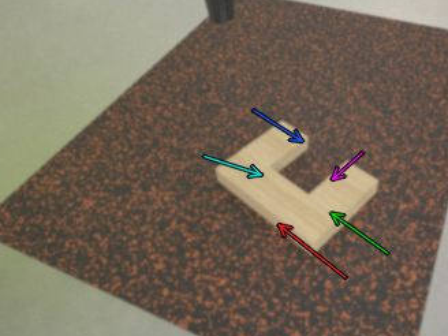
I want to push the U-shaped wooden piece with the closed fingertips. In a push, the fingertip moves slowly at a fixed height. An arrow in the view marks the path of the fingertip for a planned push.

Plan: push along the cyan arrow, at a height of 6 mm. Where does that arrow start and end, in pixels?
From [204, 156] to [260, 174]

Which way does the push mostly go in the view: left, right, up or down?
right

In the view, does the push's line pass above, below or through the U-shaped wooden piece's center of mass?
Through it

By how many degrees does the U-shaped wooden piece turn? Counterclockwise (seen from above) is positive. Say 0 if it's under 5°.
0
